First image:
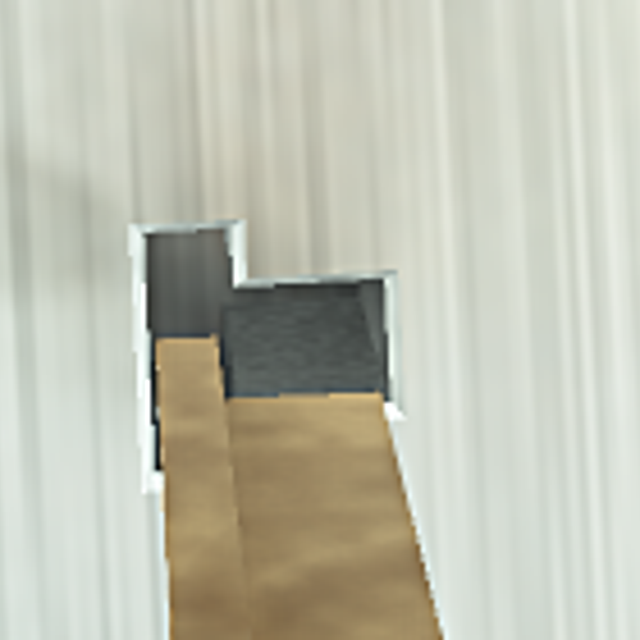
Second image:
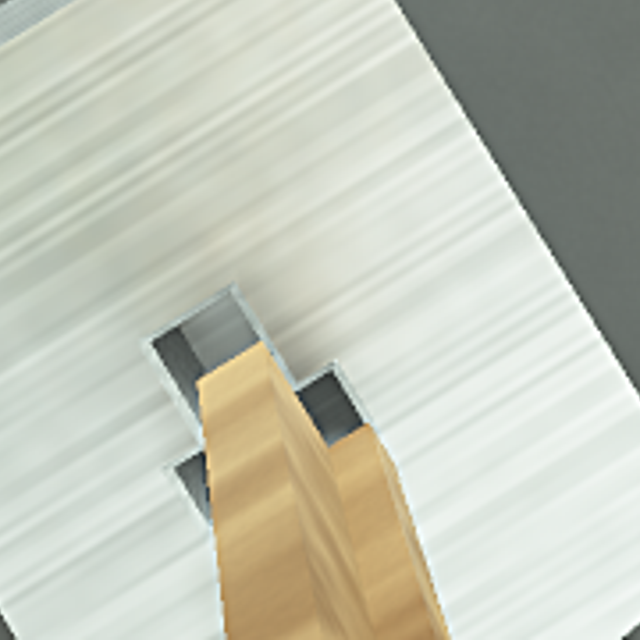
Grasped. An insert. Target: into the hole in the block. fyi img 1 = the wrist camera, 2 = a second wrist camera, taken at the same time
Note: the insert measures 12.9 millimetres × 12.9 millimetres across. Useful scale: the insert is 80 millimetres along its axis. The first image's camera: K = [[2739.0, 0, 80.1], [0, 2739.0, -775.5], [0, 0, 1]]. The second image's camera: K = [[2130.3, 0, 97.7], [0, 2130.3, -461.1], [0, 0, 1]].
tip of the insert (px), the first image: (271, 442)
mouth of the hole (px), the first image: (269, 351)
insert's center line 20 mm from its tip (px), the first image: (296, 611)
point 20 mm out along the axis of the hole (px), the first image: (300, 500)
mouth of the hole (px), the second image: (240, 400)
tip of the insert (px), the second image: (274, 432)
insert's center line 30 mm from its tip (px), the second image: (313, 631)
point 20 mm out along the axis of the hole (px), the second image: (256, 507)
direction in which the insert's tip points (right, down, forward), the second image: [0.01, 0.02, 1.00]
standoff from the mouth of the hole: 8 mm
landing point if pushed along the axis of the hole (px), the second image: (267, 393)
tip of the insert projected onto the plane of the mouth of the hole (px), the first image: (260, 387)
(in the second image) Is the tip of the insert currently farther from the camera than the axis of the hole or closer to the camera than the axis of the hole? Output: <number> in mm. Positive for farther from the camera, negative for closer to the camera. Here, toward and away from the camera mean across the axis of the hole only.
0
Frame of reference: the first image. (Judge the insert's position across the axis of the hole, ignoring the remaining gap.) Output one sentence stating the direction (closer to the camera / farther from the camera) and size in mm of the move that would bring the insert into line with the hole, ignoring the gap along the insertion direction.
Move it 2 mm closer to the camera.
